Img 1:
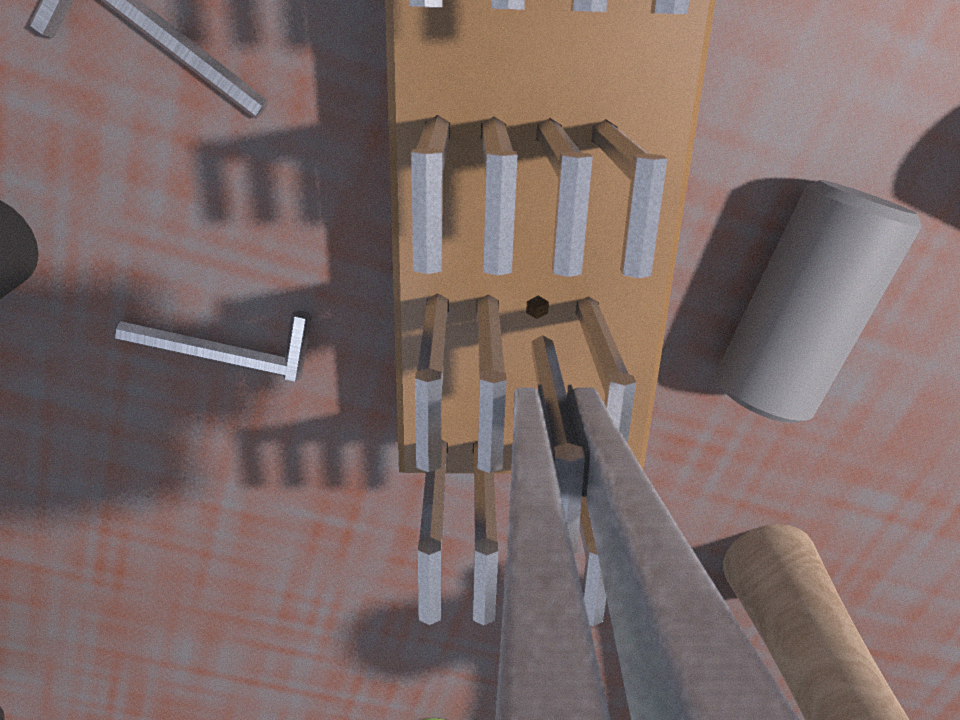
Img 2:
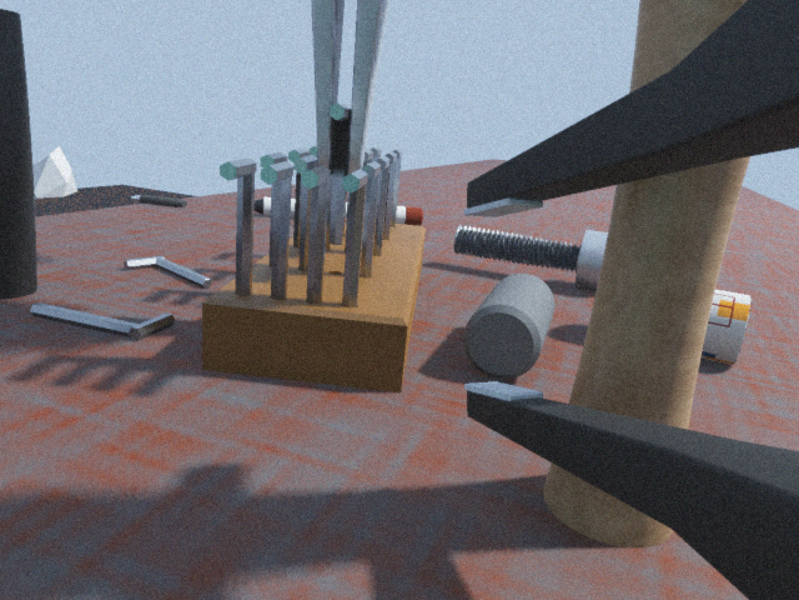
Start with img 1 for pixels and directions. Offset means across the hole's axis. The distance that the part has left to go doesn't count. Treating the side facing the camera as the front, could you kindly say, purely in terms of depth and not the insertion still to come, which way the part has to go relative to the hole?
Toward the front
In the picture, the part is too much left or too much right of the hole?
Too much left
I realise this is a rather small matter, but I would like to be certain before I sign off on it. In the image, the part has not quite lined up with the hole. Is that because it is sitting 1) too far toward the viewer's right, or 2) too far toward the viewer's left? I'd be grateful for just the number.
2
